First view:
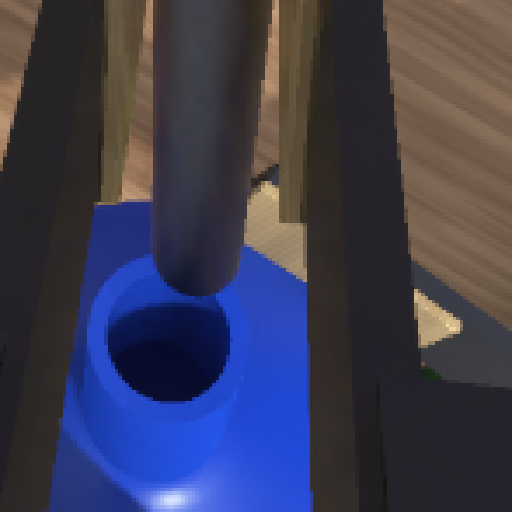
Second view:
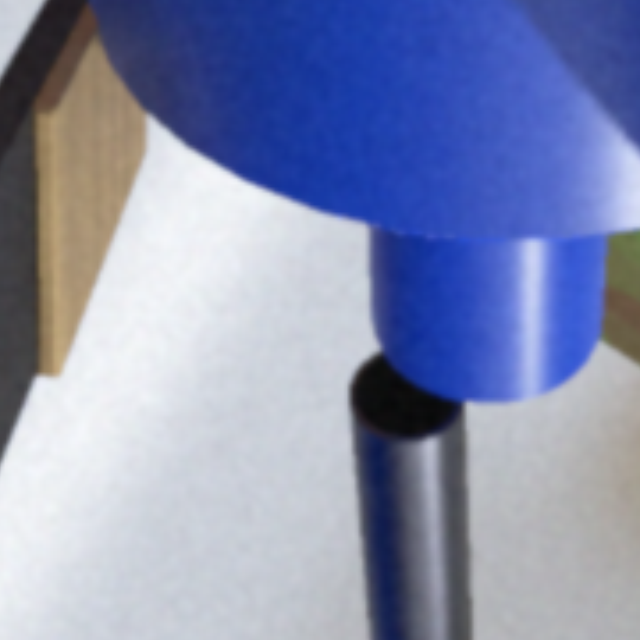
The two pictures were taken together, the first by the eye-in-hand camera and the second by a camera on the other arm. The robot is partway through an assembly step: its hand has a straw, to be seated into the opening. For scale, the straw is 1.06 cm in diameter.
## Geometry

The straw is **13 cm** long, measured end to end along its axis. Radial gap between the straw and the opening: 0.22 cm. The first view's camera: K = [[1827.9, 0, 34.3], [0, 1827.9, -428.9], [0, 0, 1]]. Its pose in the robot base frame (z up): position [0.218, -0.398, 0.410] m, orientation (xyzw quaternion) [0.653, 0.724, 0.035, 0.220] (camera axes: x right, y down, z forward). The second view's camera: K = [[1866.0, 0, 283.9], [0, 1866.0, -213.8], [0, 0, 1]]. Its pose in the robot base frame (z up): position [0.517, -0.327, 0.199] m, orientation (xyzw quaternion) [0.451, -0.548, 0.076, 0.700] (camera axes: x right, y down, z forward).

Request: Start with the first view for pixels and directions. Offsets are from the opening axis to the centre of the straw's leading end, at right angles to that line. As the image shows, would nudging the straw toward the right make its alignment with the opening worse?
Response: Yes
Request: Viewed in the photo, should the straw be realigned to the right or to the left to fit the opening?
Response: Left
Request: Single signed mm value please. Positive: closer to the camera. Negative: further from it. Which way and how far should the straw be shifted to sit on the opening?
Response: 7
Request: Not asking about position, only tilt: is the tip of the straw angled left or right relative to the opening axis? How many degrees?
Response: Right, 3 degrees
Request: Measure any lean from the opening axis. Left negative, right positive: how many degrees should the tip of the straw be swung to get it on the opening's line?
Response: -3°
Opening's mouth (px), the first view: (168, 336)
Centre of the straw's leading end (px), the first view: (196, 251)
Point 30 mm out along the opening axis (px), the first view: (184, 257)
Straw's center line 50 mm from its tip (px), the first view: (207, 81)
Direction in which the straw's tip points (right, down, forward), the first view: [0.05, 0.62, 0.78]
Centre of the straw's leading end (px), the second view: (406, 393)
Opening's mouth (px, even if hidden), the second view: (485, 311)
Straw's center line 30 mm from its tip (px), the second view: (418, 587)
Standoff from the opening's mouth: 12 mm
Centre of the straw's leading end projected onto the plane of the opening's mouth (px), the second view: (404, 298)
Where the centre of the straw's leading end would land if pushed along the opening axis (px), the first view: (189, 282)
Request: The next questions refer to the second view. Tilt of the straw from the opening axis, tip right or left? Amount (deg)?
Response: Left, 1 degree
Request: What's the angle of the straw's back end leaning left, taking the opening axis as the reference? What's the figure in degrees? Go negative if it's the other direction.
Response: -1
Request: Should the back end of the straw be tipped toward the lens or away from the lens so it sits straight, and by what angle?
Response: Toward the lens, 2°
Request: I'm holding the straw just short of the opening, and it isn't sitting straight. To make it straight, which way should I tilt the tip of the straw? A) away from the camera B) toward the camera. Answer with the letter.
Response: A
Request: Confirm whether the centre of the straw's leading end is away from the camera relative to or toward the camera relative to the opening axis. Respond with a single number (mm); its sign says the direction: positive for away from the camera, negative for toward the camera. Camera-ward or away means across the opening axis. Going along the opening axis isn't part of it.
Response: 1
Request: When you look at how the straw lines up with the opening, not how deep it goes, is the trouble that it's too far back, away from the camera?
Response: Yes
